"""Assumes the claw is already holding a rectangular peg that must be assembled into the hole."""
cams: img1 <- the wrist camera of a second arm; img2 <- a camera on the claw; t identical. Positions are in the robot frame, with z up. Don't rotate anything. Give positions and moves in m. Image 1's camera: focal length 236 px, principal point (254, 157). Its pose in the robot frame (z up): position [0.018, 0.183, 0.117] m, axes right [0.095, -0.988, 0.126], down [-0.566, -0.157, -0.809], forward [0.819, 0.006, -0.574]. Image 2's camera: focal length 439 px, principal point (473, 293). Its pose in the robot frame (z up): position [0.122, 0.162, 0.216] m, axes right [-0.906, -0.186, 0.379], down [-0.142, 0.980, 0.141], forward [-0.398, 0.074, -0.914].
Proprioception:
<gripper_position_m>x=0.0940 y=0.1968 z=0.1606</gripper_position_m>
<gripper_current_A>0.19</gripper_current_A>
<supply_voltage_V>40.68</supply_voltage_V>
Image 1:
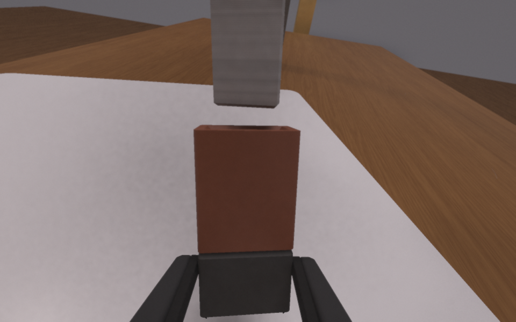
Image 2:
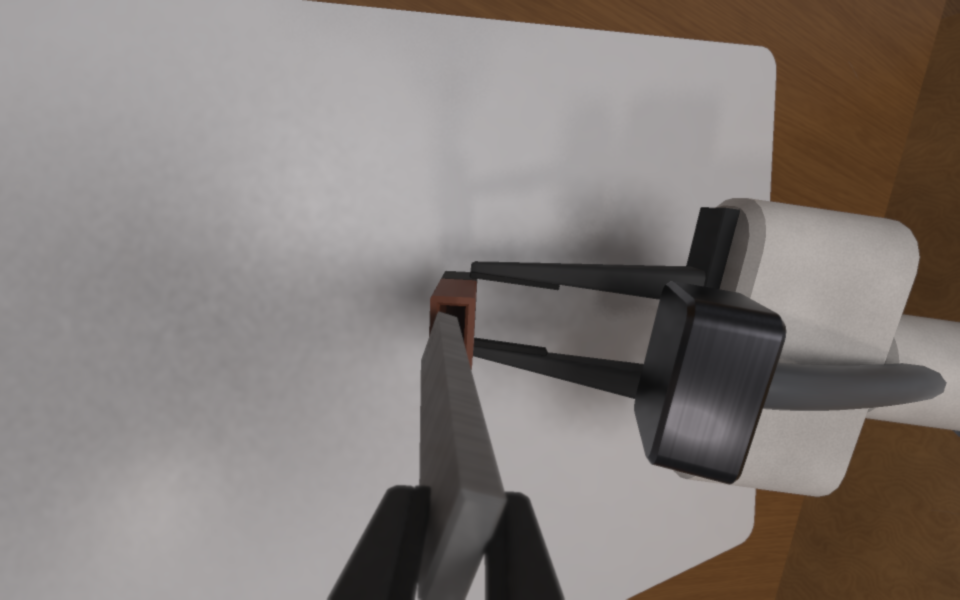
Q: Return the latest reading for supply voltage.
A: 40.68 V
